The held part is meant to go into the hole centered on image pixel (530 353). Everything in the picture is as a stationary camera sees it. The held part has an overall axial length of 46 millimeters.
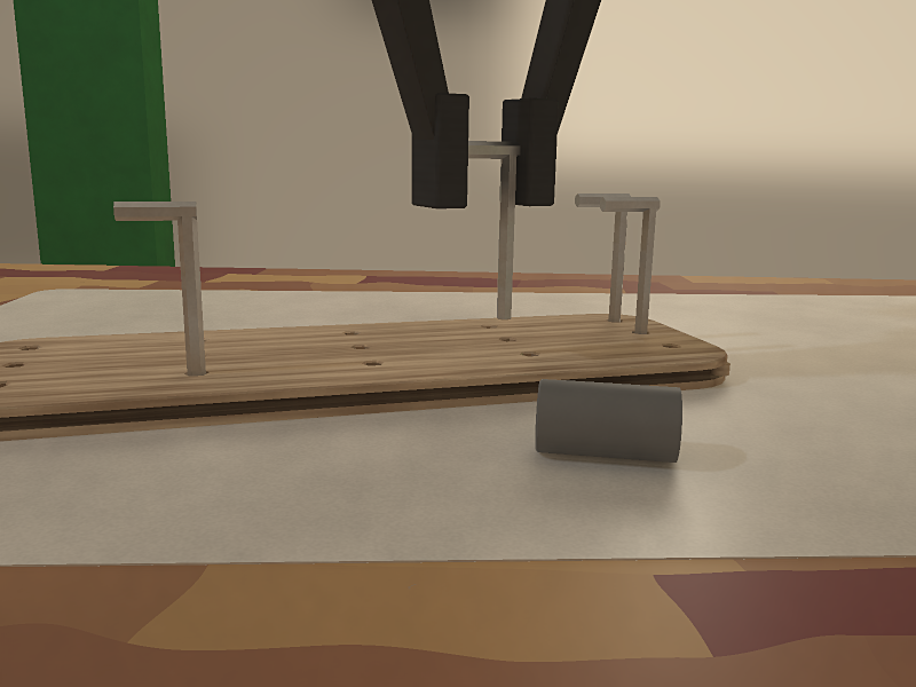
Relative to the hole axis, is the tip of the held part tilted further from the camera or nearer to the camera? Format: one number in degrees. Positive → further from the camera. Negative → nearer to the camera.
0

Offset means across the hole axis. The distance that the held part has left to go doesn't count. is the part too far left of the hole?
yes

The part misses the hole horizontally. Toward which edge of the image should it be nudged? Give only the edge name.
right

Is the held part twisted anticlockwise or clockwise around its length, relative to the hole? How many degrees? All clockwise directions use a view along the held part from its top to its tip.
Hard to tell from this view: probably between 3° anticlockwise and 37° anticlockwise. A closer look or another angle would help.
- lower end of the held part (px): (503, 318)
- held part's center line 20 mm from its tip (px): (506, 244)
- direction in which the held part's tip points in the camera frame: [-0.02, 0.97, 0.24]

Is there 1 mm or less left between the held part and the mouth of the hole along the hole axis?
no
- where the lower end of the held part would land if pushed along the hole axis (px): (502, 353)
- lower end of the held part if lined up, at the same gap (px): (531, 318)
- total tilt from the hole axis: 0°
